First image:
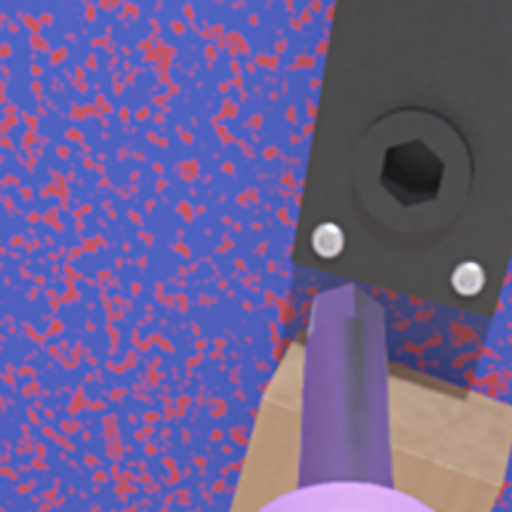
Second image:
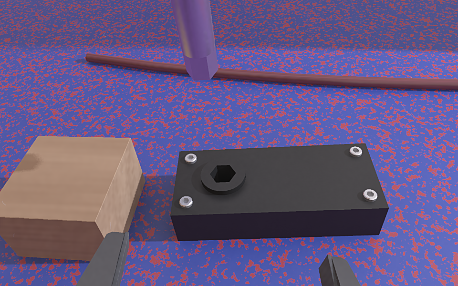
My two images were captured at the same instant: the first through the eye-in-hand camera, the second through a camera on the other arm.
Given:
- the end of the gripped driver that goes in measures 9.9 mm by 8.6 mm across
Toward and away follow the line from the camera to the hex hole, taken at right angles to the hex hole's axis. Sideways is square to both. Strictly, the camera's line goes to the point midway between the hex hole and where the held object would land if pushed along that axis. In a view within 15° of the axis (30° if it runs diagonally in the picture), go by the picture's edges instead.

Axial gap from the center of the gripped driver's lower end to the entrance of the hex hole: 48.1 mm
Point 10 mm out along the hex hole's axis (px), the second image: (220, 156)
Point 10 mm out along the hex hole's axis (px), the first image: (400, 196)
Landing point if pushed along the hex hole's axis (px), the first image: (408, 189)
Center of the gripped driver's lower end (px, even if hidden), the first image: (345, 317)
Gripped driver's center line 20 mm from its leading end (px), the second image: (193, 17)
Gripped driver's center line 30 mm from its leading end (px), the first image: (345, 442)
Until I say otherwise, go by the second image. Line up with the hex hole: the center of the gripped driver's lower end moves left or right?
Right
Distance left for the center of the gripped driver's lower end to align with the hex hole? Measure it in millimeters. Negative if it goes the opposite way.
-2.4
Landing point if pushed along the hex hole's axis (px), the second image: (216, 173)
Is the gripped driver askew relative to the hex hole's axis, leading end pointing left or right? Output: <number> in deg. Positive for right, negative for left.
1
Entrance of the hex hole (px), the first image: (411, 173)
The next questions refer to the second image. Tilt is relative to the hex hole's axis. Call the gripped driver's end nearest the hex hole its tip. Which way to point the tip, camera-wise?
Toward the camera.
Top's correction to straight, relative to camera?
12° away from the camera.
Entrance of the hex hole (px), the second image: (222, 173)
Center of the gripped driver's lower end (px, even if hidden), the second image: (202, 71)
